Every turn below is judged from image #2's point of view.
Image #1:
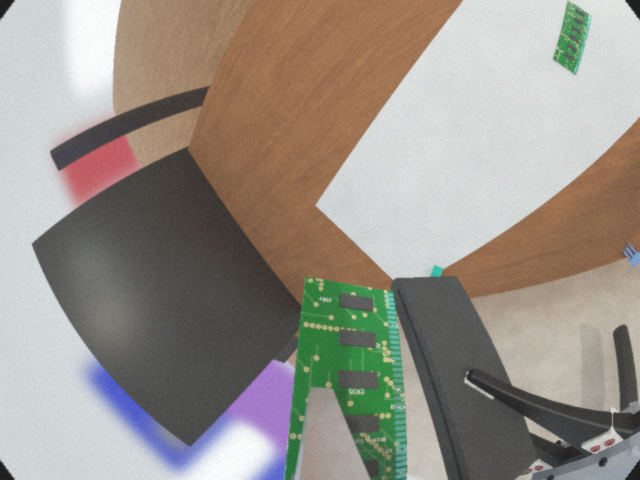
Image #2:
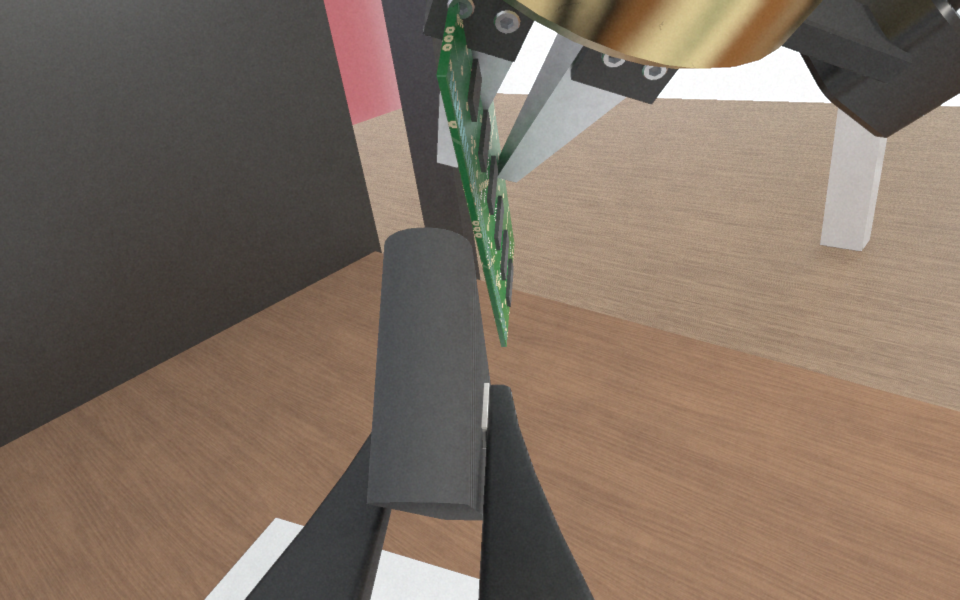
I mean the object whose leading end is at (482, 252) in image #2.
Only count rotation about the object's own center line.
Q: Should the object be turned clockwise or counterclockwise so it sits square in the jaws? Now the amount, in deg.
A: clockwise, 26°
